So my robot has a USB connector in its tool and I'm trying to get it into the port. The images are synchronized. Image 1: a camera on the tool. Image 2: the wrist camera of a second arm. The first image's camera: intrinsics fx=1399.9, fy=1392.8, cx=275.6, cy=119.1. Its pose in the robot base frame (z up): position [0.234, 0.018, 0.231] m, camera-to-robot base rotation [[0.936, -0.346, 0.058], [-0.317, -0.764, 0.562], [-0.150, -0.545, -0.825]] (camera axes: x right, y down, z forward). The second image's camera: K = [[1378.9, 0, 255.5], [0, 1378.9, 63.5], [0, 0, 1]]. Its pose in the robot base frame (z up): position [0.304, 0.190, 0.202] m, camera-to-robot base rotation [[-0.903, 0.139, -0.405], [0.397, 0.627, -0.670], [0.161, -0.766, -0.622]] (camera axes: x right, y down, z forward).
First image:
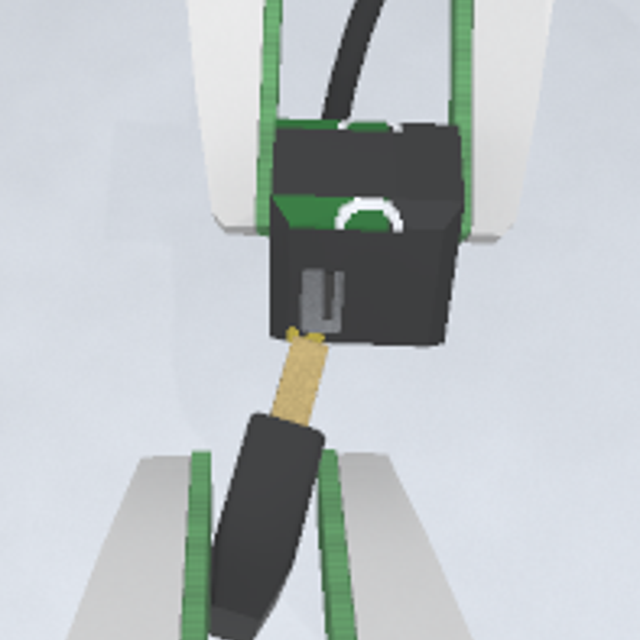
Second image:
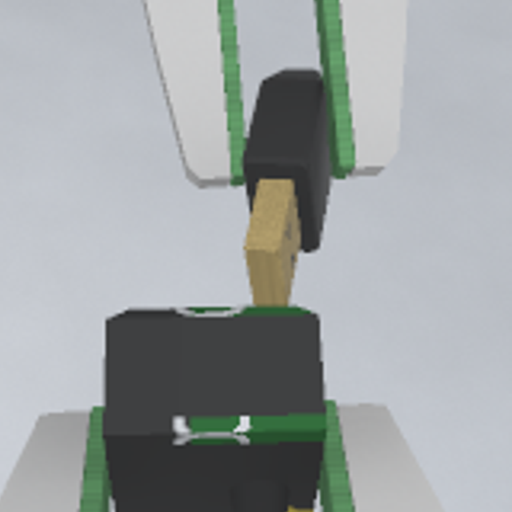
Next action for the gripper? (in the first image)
Tilt the USB connector's tail end 12° to the right and 9° nearer to the camera, pivoting on its tip. Twist it 9° anticlockwise, as seen from its tail end. Move the USB connector 1.9 mm to the right and 1.7 mm further from the camera. Then slide it straight in.
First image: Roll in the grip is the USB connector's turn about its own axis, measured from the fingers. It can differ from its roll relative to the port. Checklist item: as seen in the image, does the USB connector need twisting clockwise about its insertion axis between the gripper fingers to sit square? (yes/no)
No
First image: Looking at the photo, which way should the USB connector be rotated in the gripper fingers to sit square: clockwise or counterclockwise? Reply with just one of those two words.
counterclockwise
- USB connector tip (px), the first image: (304, 360)
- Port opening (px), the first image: (321, 302)
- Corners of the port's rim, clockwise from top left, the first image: (301, 269), (344, 271), (340, 333), (300, 331)
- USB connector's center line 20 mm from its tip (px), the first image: (262, 512)
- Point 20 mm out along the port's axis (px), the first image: (318, 434)
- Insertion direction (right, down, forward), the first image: [0.04, -0.69, 0.72]
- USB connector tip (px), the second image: (265, 279)
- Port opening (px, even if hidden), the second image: (253, 363)
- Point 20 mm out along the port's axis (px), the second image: (247, 222)
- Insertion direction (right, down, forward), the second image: [0.04, 0.79, -0.61]
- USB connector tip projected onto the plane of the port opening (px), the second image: (269, 356)
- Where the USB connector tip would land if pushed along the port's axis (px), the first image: (307, 293)
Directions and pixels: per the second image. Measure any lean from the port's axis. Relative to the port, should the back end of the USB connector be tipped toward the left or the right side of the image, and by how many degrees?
Toward the left side, 12 degrees
